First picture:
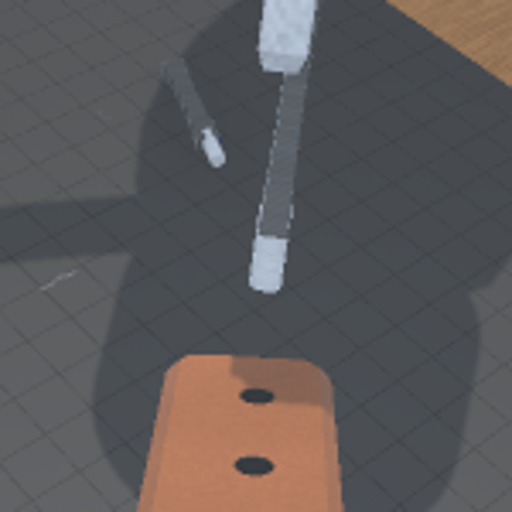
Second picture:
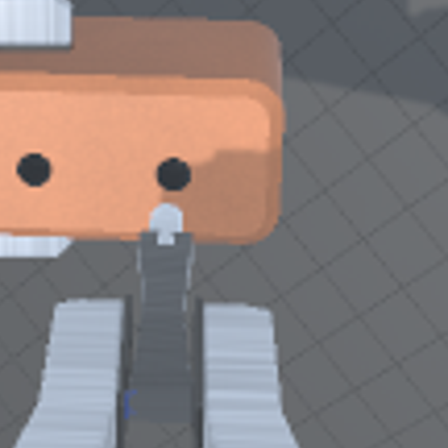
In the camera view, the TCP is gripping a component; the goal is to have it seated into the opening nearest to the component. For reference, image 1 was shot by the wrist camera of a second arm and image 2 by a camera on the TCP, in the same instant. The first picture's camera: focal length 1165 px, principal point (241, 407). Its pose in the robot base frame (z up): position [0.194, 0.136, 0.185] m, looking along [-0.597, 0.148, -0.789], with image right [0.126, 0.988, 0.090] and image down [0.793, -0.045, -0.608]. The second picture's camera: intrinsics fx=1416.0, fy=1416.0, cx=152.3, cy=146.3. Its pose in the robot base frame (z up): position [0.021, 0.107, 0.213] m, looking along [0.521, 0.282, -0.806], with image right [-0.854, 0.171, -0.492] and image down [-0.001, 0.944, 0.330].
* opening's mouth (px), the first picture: (257, 396)
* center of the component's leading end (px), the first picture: (264, 286)
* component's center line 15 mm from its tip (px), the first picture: (283, 158)
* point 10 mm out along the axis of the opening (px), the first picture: (262, 320)
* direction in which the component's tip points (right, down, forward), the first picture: [-0.13, 0.90, 0.41]
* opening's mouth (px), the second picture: (173, 174)
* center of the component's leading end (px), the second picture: (166, 217)
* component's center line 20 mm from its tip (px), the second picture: (163, 306)
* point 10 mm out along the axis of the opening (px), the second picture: (168, 204)
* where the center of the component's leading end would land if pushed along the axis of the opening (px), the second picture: (174, 174)
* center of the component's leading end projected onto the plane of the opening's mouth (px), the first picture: (257, 395)
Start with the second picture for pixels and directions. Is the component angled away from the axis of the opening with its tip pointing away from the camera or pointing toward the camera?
toward
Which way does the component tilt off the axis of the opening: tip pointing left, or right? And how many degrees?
3 degrees left
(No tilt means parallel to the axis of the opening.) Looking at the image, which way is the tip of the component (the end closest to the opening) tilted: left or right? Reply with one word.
left
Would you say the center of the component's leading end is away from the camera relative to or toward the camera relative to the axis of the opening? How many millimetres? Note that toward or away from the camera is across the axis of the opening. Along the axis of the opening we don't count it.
0.0 mm
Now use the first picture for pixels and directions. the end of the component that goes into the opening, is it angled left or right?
left
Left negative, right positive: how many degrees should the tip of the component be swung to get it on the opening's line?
5°
